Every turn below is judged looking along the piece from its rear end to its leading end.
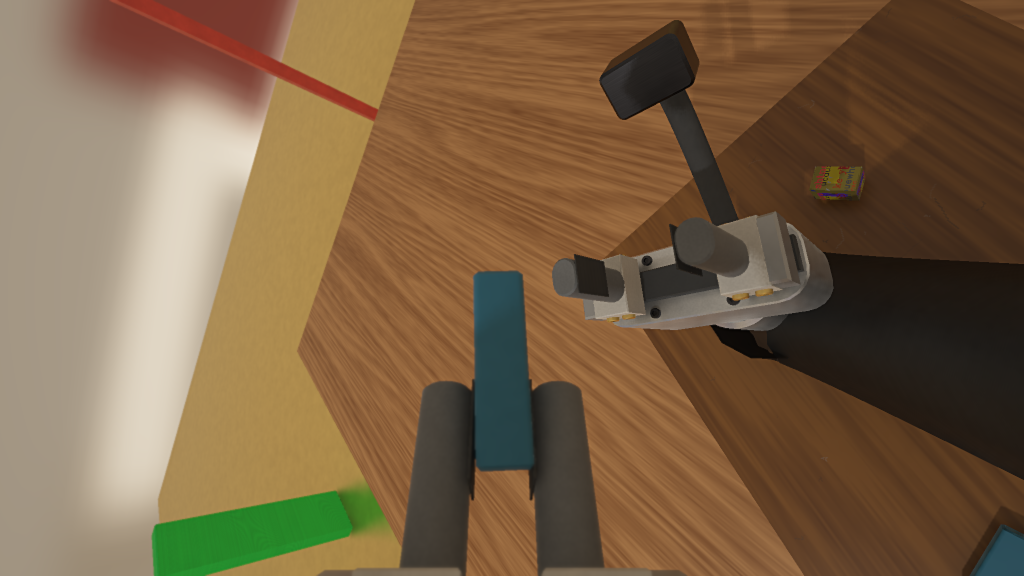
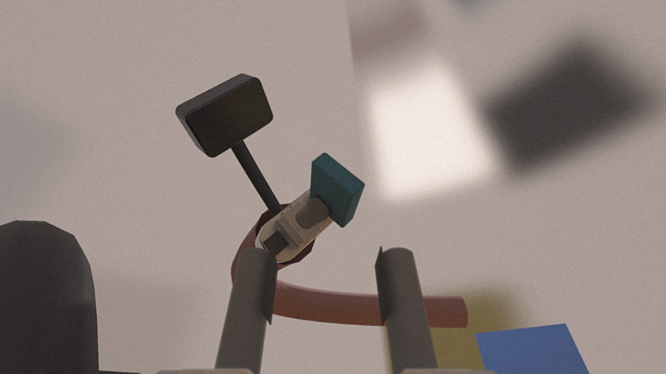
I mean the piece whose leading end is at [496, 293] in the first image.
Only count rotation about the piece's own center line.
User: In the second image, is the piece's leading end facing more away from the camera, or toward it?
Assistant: toward

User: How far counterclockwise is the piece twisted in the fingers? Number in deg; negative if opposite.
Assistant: -2
